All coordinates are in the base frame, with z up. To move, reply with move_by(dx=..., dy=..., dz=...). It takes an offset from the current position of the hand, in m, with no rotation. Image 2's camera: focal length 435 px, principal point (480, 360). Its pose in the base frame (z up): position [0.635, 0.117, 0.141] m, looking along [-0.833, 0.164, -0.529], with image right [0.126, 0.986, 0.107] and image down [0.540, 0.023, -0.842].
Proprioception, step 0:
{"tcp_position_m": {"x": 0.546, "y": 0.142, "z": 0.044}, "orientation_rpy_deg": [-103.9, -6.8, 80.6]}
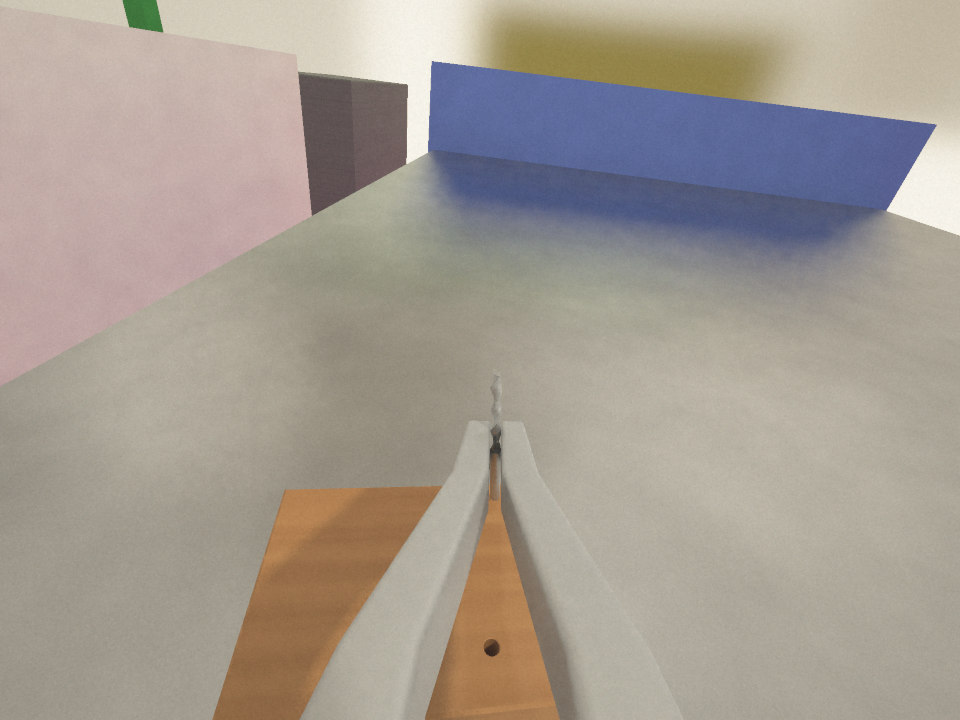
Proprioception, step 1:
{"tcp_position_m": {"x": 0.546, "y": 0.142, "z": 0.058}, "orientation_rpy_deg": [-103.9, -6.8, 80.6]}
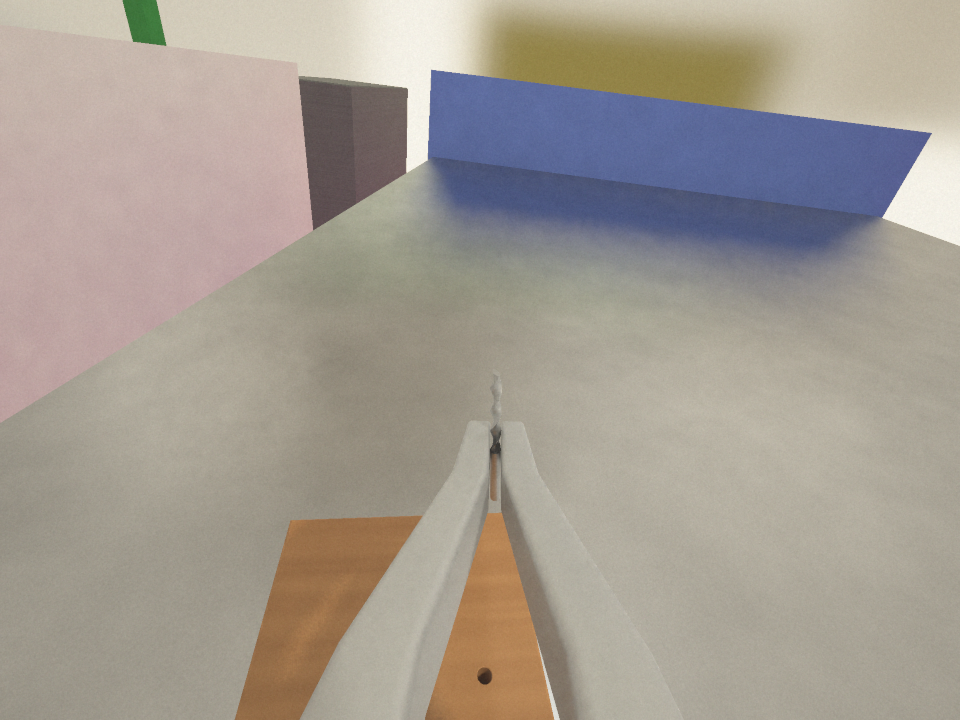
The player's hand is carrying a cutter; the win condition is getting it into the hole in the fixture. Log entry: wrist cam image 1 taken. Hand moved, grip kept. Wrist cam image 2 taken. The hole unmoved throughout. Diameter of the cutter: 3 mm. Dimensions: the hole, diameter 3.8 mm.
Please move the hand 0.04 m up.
move_by(dx=0.000, dy=0.000, dz=0.040)
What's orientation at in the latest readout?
[-103.9, -6.8, 80.6]
